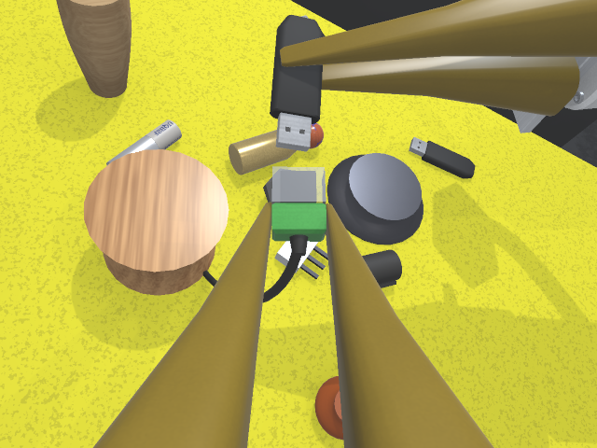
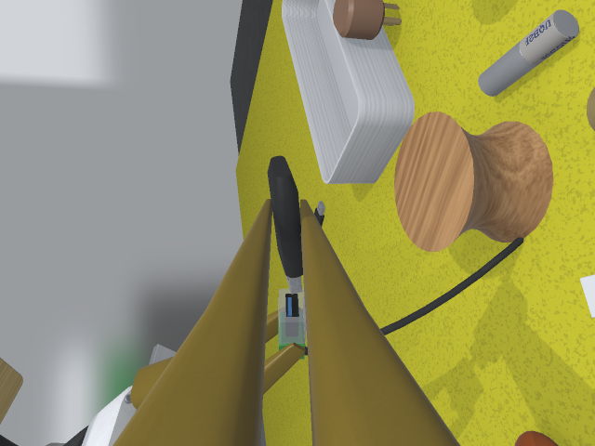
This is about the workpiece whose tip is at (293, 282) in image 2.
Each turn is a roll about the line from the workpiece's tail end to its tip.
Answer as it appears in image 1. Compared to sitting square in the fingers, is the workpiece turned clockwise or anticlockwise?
clockwise

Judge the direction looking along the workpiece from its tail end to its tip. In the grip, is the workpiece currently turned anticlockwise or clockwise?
anticlockwise
